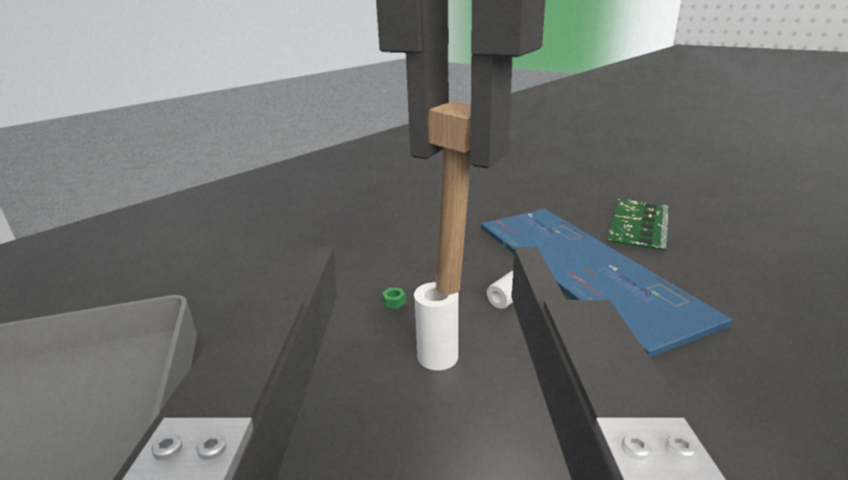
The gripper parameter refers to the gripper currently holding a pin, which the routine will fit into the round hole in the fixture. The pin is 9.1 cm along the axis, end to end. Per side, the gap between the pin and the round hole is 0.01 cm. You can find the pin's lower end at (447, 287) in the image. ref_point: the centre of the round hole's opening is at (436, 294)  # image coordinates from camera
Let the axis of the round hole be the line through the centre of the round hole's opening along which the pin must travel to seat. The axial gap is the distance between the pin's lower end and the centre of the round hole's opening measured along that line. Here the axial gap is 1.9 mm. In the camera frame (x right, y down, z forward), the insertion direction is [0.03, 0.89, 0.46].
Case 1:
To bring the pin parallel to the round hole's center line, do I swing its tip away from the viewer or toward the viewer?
toward

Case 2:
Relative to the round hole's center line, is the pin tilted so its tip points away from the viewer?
yes

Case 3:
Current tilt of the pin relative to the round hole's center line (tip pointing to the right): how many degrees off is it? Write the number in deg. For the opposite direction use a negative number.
-4

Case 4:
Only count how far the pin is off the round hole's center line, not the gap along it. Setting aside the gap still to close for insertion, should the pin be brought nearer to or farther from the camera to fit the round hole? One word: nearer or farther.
nearer

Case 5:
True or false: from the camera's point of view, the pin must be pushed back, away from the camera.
False

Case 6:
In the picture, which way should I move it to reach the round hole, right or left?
left

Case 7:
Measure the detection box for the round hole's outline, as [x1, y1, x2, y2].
[423, 287, 448, 301]

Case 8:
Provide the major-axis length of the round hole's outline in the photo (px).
25 px

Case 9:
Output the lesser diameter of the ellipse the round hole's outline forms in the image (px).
14 px

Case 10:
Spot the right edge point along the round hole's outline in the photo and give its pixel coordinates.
(448, 293)

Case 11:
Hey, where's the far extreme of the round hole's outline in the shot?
(436, 287)

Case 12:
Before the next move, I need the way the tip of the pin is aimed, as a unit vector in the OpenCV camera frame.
[-0.03, 0.87, 0.50]

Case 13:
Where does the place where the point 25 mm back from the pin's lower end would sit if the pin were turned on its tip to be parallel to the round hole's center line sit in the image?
(447, 244)

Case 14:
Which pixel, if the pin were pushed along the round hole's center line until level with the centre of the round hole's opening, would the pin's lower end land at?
(447, 290)
